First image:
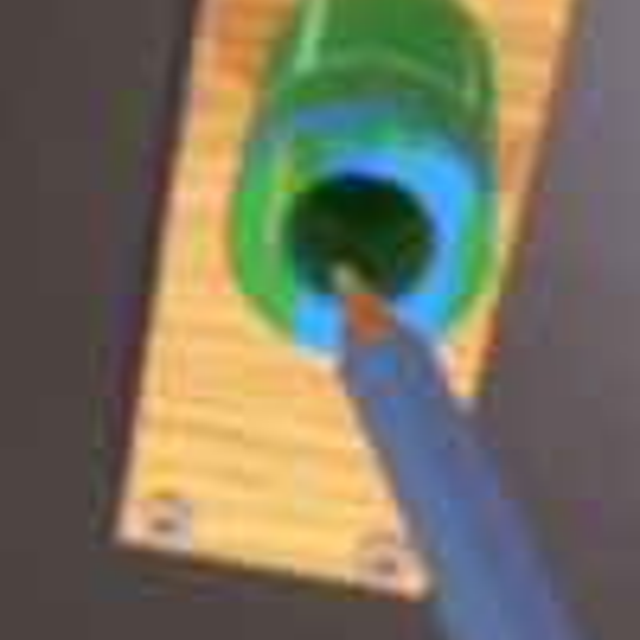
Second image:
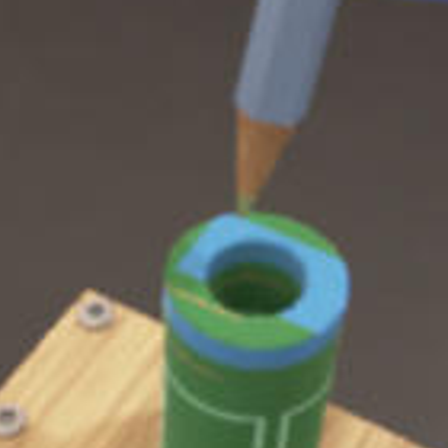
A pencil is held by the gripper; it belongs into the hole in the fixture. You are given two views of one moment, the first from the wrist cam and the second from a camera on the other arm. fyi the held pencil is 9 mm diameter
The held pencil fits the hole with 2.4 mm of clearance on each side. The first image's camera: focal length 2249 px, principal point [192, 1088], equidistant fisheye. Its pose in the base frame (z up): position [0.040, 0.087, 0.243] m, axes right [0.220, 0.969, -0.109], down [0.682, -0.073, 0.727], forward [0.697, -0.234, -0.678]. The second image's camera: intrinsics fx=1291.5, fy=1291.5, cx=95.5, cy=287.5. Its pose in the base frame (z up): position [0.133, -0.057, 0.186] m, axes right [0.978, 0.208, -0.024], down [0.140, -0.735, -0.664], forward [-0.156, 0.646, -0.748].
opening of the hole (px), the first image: [358, 243]
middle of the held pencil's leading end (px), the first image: [340, 270]
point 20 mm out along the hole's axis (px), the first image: [347, 344]
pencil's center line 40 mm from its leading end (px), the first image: [468, 544]
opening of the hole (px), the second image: [256, 276]
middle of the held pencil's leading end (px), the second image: [240, 218]
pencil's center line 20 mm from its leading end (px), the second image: [277, 79]
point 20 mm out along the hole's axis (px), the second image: [267, 168]
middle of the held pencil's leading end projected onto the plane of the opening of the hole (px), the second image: [235, 276]
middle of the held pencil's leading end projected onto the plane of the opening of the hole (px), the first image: [346, 217]
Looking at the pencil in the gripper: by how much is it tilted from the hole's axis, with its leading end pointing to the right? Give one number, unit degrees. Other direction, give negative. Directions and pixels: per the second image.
-9
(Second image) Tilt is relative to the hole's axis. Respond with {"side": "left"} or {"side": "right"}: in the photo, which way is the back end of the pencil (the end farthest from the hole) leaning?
{"side": "right"}
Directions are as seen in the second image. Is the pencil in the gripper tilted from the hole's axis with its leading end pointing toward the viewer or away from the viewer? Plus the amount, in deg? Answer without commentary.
toward, 15°
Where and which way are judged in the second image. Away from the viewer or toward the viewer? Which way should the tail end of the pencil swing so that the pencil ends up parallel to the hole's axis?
toward
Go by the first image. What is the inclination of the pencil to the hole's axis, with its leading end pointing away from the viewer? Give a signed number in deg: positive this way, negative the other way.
-3
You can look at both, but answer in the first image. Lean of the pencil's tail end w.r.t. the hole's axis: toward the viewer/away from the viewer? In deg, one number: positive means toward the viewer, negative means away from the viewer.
-3
